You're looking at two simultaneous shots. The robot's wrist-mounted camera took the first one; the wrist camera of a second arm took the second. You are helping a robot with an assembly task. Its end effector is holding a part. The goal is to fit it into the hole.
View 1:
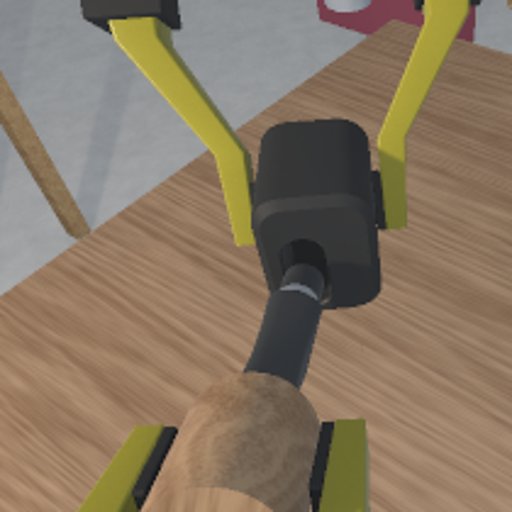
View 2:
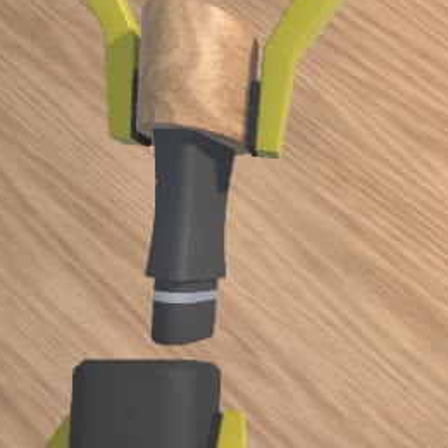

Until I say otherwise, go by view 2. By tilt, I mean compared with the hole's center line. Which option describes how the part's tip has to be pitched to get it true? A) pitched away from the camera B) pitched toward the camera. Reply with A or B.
B
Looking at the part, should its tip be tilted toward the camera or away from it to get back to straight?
toward
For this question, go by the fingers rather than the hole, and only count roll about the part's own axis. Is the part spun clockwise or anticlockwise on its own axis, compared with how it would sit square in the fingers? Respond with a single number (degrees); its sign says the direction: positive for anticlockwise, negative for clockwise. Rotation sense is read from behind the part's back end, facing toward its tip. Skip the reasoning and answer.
-18
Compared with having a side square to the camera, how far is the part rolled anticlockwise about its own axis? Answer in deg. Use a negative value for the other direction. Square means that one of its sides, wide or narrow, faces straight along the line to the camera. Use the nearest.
-32
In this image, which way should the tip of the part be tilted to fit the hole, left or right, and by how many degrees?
Right, 2 degrees
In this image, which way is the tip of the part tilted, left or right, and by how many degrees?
Left, 2 degrees
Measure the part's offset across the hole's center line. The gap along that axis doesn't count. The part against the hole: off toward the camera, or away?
away
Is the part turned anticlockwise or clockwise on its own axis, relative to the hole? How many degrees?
Clockwise, 18 degrees
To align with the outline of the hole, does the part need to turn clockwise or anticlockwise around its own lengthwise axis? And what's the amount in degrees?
Anticlockwise, 18 degrees
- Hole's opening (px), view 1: (307, 274)
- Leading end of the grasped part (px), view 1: (300, 300)
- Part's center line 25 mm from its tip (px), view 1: (278, 366)
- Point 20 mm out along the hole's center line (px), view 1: (305, 340)
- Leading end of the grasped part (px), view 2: (184, 338)
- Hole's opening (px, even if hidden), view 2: (173, 361)
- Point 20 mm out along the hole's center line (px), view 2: (176, 280)
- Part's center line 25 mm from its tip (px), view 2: (190, 236)
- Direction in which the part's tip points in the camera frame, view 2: [-0.10, 0.98, 0.14]
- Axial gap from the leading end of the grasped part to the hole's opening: 6 mm
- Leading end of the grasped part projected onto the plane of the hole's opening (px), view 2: (183, 362)
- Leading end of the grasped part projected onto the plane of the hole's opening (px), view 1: (301, 281)
